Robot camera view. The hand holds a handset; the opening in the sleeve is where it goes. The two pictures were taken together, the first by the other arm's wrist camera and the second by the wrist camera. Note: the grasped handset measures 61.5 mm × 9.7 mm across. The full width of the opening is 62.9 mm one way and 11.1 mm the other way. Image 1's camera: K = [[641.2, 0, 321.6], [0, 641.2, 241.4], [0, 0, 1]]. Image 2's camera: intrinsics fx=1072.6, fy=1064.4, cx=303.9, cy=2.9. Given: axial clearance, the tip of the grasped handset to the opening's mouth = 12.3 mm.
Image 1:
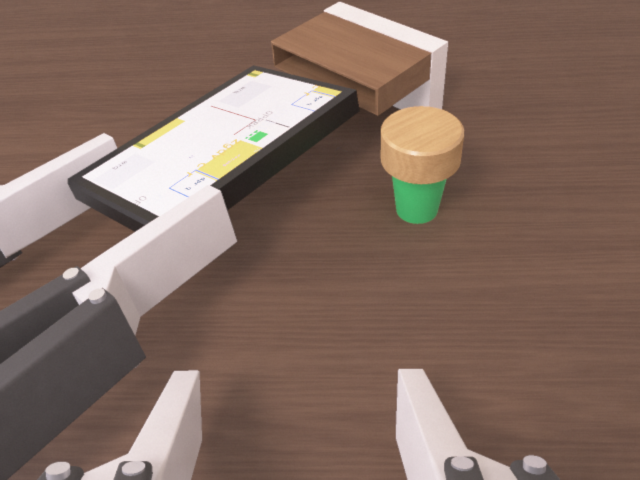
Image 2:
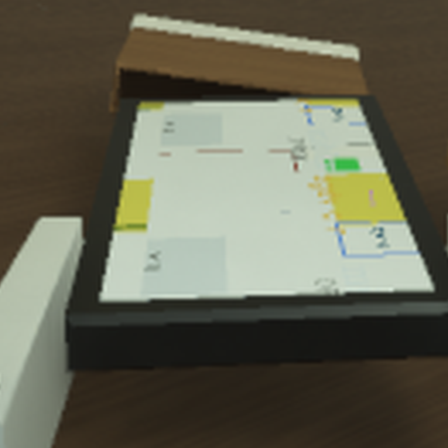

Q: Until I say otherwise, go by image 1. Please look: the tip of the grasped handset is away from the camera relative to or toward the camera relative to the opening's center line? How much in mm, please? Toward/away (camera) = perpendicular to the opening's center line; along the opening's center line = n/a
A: Toward, 3.2 mm

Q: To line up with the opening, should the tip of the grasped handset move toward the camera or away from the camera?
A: Away

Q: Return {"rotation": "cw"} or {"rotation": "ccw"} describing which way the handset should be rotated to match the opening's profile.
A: {"rotation": "cw"}

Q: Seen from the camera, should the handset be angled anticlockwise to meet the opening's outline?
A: No

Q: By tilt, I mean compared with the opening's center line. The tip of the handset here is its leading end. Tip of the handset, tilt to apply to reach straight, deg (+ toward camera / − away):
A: 2°

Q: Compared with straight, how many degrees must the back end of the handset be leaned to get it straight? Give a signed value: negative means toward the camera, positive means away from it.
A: +2°

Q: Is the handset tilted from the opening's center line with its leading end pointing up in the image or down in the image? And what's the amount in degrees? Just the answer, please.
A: Up, 2 deg
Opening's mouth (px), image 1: (321, 77)
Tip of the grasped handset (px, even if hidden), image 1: (305, 85)
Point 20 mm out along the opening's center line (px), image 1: (290, 96)
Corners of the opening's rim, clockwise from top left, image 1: (272, 44), (375, 90), (375, 112), (275, 65)
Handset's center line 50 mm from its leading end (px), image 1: (222, 141)
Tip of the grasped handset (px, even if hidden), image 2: (248, 113)
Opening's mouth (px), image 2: (239, 106)
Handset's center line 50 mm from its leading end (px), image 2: (256, 197)
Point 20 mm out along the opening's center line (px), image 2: (237, 132)
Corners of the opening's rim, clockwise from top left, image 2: (119, 68), (364, 103), (356, 143), (114, 109)
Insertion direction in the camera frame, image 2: [-0.04, -0.23, 0.97]
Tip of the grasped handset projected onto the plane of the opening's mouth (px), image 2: (249, 98)
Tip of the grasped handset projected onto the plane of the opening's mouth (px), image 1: (324, 73)
